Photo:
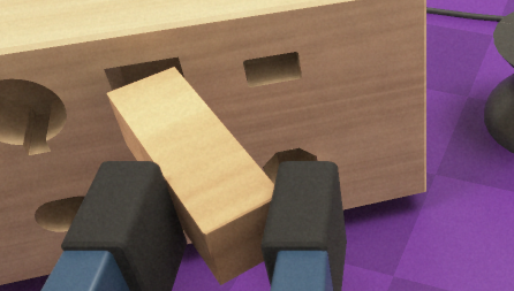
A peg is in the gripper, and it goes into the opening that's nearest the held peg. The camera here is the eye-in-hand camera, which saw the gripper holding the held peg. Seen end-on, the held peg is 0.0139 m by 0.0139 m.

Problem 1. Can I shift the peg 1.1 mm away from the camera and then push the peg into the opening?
Not yet. Swing the peg's tail end 21° left and 6° away from the camera, pivoting on its tip. Then make that move, and push it straight in.
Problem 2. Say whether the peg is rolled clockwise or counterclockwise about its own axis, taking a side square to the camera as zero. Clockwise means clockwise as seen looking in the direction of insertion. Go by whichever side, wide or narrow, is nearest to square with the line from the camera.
clockwise
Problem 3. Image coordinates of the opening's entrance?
[150, 90]
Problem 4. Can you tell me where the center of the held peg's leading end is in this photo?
[149, 105]
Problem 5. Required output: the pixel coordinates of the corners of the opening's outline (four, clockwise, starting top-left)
[103, 69], [178, 56], [194, 110], [124, 122]
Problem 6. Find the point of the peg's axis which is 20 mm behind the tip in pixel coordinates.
[189, 158]
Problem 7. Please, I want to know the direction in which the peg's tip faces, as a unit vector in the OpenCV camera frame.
[-0.62, -0.52, 0.59]
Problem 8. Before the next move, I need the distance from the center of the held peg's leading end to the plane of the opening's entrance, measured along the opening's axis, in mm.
6.6 mm
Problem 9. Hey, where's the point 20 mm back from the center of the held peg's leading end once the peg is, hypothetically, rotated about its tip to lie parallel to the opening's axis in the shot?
[149, 172]
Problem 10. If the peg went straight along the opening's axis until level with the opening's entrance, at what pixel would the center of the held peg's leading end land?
[149, 86]
